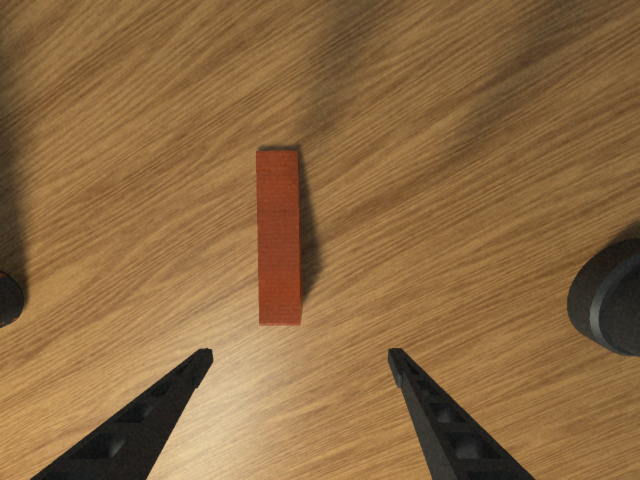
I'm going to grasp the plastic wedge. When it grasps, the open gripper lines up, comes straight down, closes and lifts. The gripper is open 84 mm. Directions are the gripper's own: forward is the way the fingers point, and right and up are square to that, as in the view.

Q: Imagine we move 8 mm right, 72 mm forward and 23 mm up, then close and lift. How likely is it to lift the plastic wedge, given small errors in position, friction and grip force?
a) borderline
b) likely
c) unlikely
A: a

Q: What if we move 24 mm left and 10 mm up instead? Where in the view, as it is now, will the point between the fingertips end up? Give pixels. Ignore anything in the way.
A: (248, 335)

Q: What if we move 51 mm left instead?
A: (194, 354)

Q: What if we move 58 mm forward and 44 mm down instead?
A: (307, 351)

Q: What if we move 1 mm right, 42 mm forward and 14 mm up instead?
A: (306, 289)
